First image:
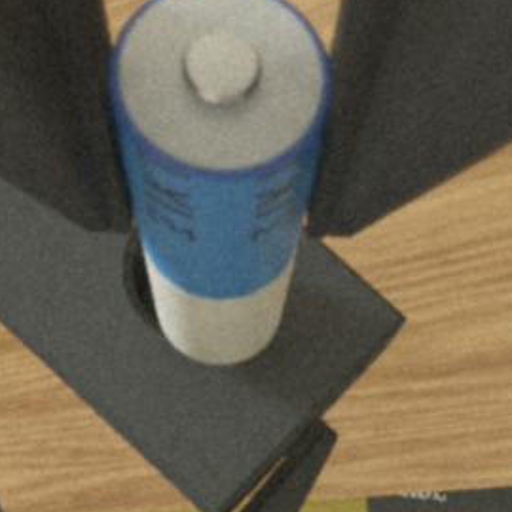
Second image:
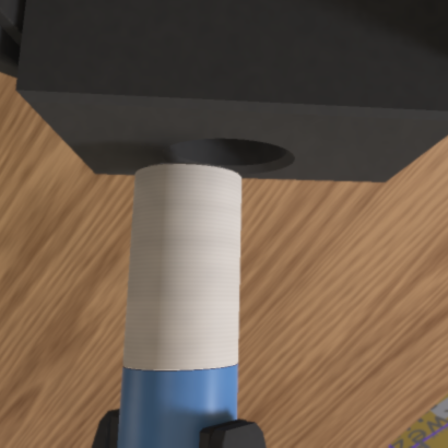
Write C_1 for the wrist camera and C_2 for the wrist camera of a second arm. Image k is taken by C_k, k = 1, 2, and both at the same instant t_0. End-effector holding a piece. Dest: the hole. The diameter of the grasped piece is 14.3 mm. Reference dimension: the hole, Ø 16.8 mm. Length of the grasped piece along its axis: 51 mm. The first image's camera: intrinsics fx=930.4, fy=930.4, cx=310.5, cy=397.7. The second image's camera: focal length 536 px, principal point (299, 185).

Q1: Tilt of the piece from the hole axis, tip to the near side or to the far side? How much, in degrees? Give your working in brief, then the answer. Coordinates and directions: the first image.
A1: If it were straight, the piece would be seen about 17° from end-on
It's seen about 17° from end-on
Its back end leans 17 - 17 = 0°
So: 0°

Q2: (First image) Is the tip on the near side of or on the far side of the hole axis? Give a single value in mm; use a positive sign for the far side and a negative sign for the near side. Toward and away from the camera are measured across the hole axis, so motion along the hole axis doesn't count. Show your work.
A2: The first image: tip at (219, 305), hole at (202, 268)
The second image: tip at (189, 174), hole at (229, 158)
Let g be the gap along the axis, d the offset away from the first image's camera, and s the offset to the right in the first image
s ≈ 2.0 mm
In the first image it looks -4.3 mm out along the axis: 0.33 g + 0.94 d - 0.02 s = -4.3
In the second image it looks 2.4 mm out along the axis: 0.96 g + 0.19 d + 0.19 s = 2.4
Solving: g = 3.2 mm, d = -5.7 mm
So: -5.7

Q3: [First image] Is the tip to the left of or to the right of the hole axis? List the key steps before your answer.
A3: Tip at (219, 305), hole at (202, 268)
Gap along the axis ≈ 3.2 mm
Pushed straight in, it lands at (219, 313)
Its miss has a component of 16.5 px right
Scale that way ≈ 8.39 px/mm
Offset = 16.5 / 8.39 = 2.0 mm
So: Right
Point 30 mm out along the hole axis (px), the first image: (196, 156)
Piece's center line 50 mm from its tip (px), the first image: (221, 74)
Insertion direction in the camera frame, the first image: [-0.10, 0.20, 0.98]
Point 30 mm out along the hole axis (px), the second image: (223, 376)
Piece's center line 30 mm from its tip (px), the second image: (179, 407)
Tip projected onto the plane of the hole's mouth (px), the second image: (190, 152)
